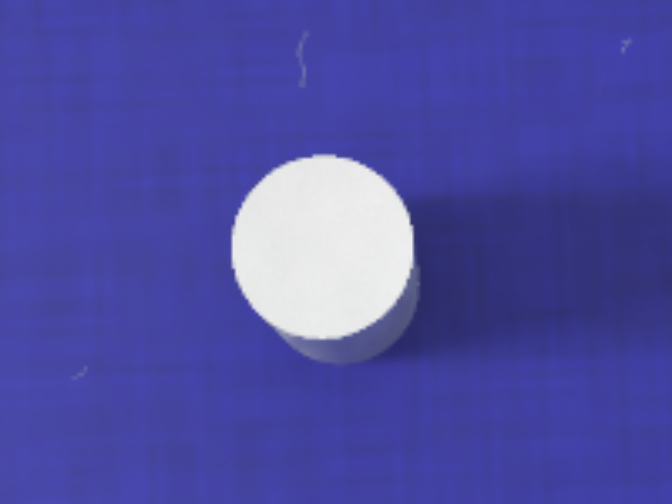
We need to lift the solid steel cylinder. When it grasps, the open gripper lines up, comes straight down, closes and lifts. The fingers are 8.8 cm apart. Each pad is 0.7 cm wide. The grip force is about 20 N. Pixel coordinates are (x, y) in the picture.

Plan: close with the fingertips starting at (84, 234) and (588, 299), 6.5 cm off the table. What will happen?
It's held firmly, and lifts cleanly.
